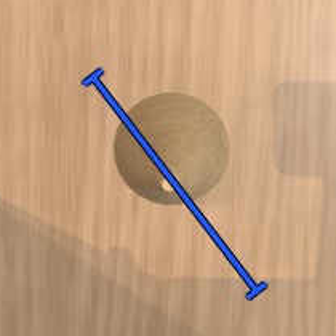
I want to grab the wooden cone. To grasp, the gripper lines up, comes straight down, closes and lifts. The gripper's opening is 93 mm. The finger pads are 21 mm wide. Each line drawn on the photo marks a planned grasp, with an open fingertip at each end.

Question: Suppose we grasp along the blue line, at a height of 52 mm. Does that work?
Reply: No
